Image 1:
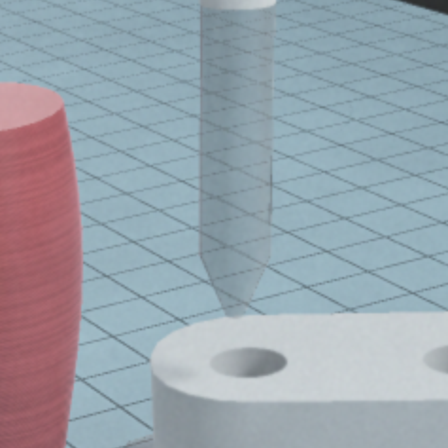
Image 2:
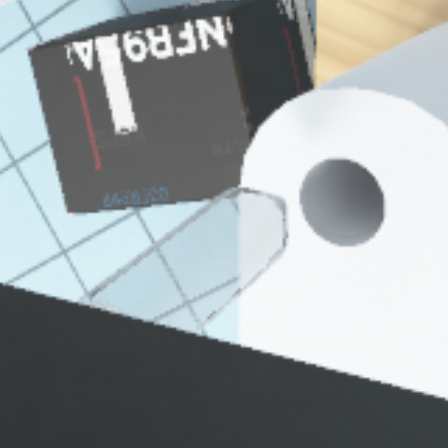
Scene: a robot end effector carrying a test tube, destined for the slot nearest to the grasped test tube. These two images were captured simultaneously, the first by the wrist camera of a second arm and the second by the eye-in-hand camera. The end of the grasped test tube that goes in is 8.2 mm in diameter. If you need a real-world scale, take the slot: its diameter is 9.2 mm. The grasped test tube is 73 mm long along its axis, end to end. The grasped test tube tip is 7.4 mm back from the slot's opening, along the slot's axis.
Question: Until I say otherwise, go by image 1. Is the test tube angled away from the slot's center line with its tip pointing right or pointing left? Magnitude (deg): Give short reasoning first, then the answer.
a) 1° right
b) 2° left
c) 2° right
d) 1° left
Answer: Tip at (234, 315)
30 mm back along its center line: (237, 58)
If it were straight, that would be at (228, 62)
The difference has a component of 8.4 px right
At about 9.11 px/mm, that's 8.4 / 9.11 = 0.9 mm
Its tail end leans asin(0.9 / 30) = 2° that way, so its tip points left
=> b
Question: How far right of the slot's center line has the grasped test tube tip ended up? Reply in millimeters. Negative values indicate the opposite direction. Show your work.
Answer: Tip at (234, 315), slot at (248, 362)
Gap along the axis ≈ 7.4 mm
Pushed straight in, it lands at (236, 374)
Its miss has a component of 12.5 px left
Scale that way ≈ 8.53 px/mm
Offset = 12.5 / 8.53 = 1.5 mm
=> -1.5
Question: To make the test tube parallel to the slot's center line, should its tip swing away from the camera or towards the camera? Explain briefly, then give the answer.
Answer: If it were straight, the test tube would be seen about 68° from end-on
It's seen about 72° from end-on
Its tail end leans 72 - 68 = 4° away from the camera, so its tip points towards the camera
=> away
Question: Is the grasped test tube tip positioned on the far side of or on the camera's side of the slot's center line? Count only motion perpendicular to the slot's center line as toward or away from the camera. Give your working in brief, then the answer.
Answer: Image 1: tip at (234, 315), slot at (248, 362)
Image 2: tip at (276, 204), slot at (341, 202)
Let g be the gap along the axis, d the offset away from image 1's camera, and s the offset to the right in image 1
s ≈ -1.5 mm
In image 1 it looks 5.4 mm out along the axis: 0.92 g + 0.39 d = 5.4
In image 2 it looks 5.2 mm out along the axis: 0.48 g - 0.69 d + 0.54 s = 5.2
Solving: g = 7.4 mm, d = -3.6 mm
=> camera's side
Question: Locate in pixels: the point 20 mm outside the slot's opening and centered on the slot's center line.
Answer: (244, 202)
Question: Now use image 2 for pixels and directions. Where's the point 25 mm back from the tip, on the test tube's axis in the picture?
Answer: (162, 298)
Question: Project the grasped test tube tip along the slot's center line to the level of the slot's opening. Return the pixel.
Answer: (309, 184)
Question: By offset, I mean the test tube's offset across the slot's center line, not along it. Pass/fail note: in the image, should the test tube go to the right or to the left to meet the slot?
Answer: To the right
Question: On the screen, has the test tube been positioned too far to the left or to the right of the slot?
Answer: It has been positioned too far to the left.
